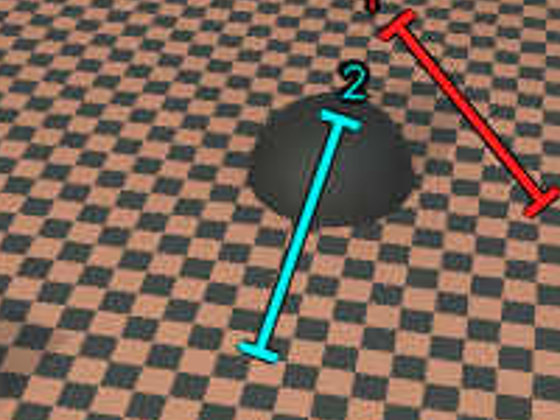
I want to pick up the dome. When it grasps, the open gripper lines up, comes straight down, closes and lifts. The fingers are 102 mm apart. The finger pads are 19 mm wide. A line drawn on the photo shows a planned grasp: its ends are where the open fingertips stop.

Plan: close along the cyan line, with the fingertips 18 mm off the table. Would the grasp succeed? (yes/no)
no
